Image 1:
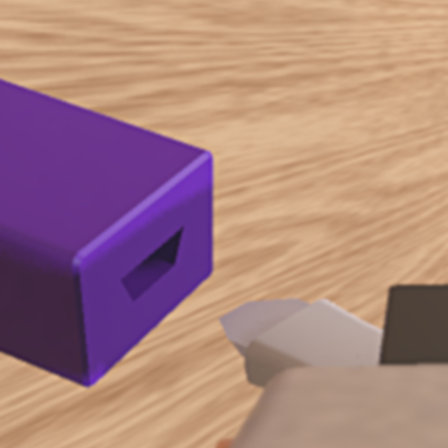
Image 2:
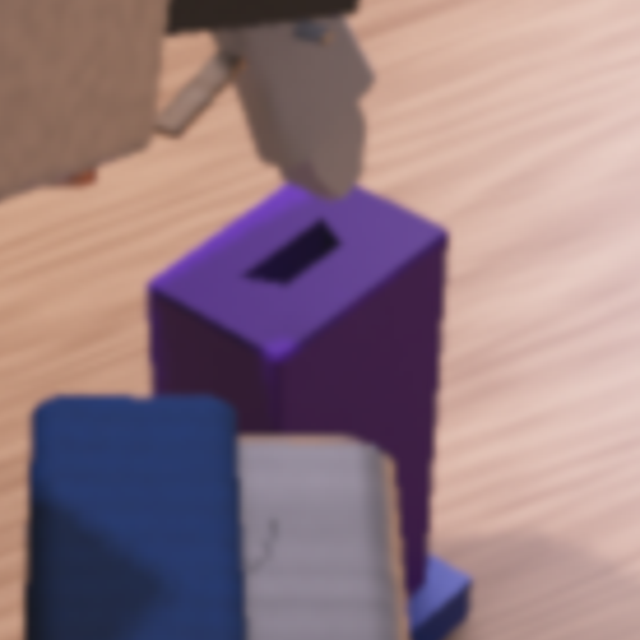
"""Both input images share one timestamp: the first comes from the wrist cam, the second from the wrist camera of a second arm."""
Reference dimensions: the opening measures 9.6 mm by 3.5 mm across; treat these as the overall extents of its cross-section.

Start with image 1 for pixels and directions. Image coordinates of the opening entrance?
(154, 267)

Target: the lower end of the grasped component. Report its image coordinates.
(233, 314)

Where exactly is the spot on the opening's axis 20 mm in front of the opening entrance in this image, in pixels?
(358, 344)

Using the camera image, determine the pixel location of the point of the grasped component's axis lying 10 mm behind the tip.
(313, 352)

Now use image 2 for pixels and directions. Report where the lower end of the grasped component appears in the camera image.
(347, 186)

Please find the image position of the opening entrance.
(298, 255)

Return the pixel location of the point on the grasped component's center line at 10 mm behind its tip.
(303, 85)

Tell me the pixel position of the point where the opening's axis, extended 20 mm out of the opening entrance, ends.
(299, 27)

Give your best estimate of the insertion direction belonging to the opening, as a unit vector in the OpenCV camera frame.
[0.08, 0.66, 0.75]

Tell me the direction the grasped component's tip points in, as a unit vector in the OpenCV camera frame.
[0.40, 0.56, 0.73]

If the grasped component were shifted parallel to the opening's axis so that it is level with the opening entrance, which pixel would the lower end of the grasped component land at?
(345, 263)

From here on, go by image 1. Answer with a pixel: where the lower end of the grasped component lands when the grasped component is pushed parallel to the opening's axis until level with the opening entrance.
(165, 288)

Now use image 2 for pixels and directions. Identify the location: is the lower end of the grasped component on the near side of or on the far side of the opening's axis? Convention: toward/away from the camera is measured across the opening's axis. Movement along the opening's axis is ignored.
Near side

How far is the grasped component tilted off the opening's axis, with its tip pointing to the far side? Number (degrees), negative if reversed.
5.8

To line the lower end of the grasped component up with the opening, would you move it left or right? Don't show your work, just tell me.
Left

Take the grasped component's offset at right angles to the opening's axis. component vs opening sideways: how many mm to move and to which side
3.6 mm, left
